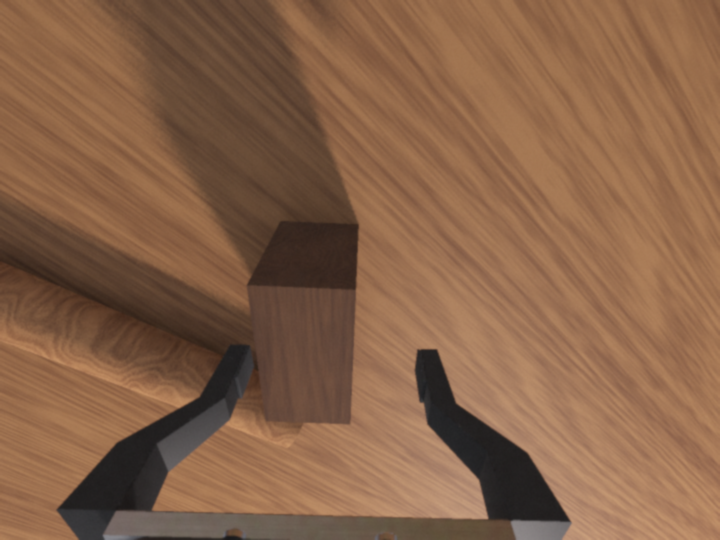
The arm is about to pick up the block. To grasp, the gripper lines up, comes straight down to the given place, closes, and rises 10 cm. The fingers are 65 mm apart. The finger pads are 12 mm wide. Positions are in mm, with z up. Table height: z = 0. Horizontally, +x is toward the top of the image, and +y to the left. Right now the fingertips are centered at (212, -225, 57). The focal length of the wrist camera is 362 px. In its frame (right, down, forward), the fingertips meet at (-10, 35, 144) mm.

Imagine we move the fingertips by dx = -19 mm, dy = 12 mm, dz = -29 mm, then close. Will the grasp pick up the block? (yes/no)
yes

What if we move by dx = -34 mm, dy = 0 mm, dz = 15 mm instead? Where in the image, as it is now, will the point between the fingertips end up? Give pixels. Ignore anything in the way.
(334, 445)

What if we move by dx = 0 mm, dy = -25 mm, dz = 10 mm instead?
(399, 377)

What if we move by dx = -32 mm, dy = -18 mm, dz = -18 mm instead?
(376, 381)

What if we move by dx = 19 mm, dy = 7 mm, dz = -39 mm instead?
(323, 267)

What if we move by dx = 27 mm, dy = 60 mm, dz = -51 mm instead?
(215, 239)

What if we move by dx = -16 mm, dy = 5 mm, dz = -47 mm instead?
(332, 315)
